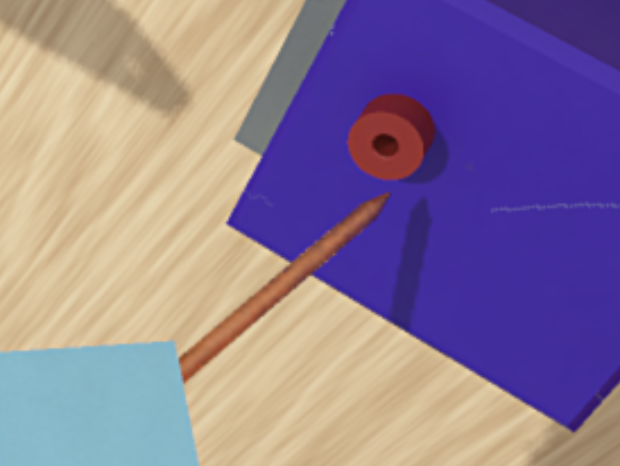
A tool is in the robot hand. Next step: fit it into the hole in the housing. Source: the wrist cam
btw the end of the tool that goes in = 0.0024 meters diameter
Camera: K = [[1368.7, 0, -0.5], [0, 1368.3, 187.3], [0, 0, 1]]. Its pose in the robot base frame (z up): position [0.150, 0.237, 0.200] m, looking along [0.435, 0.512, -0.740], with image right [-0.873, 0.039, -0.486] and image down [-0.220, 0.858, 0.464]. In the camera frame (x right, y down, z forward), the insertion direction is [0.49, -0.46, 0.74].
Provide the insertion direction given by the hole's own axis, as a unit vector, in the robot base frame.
[0.00, 0.00, -1.00]
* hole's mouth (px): [385, 146]
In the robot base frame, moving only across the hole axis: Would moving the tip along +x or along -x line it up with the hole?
+x
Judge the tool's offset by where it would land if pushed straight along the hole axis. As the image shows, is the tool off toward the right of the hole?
Yes
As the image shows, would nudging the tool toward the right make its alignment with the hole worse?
Yes
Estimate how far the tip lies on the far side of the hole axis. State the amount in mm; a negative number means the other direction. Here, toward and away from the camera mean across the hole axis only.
4
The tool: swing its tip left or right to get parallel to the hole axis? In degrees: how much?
15° left
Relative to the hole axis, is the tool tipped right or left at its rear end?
left
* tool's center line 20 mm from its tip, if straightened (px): [335, 285]
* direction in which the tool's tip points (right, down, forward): [0.75, -0.55, 0.36]
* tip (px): [389, 193]
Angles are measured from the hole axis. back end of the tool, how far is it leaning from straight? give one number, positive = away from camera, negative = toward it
+23°
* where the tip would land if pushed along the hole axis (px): [394, 186]
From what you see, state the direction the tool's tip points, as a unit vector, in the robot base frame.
[-0.38, -0.26, -0.89]
